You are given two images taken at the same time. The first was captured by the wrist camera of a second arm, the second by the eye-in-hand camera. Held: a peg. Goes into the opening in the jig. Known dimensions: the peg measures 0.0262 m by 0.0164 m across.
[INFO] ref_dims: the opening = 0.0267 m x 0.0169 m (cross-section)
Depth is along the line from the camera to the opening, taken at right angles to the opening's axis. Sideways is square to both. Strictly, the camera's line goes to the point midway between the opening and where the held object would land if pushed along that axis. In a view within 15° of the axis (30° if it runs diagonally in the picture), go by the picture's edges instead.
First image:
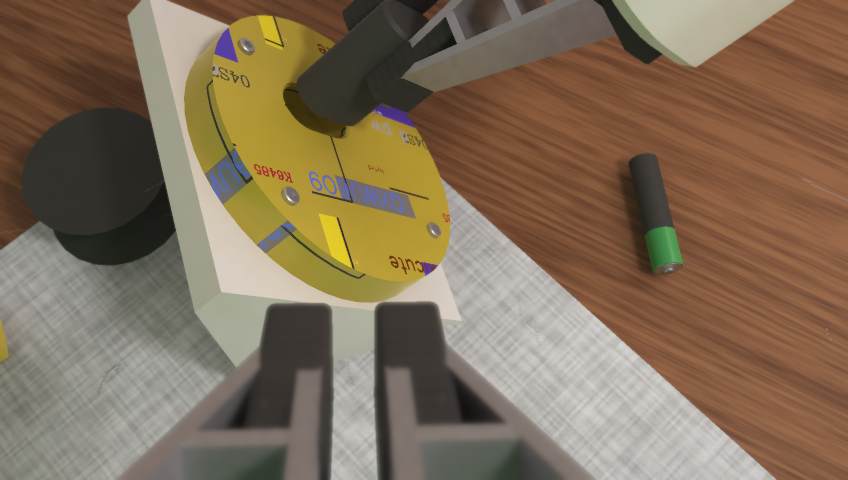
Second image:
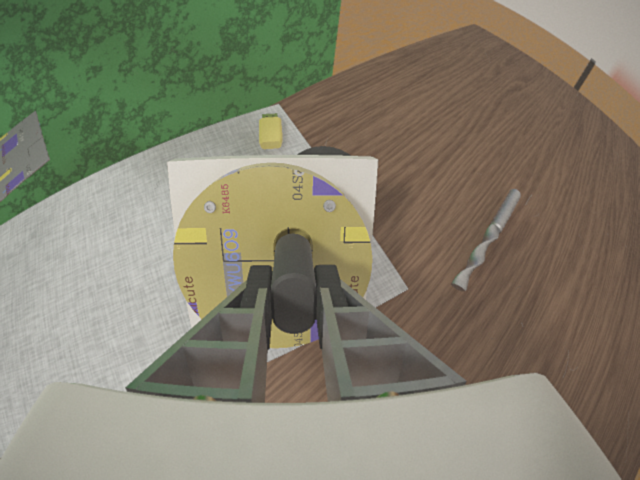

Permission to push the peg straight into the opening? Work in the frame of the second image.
Yes. It's lined up and straight, so slide it straight in.
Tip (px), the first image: x=325, y=102
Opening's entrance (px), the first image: x=317, y=110
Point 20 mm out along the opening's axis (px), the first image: x=359, y=74
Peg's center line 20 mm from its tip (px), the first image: x=369, y=65
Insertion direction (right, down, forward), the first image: [-0.71, 0.50, 0.49]
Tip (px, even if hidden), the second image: x=293, y=259
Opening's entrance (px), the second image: x=293, y=255
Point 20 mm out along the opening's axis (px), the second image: x=293, y=275
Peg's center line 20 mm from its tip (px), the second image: x=293, y=279
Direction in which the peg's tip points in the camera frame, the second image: [-0.08, -0.37, 0.93]
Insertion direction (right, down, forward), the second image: [-0.08, -0.37, 0.93]
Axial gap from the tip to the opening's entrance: 4.4 mm
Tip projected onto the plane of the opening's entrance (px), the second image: x=293, y=255
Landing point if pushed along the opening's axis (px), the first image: x=316, y=110
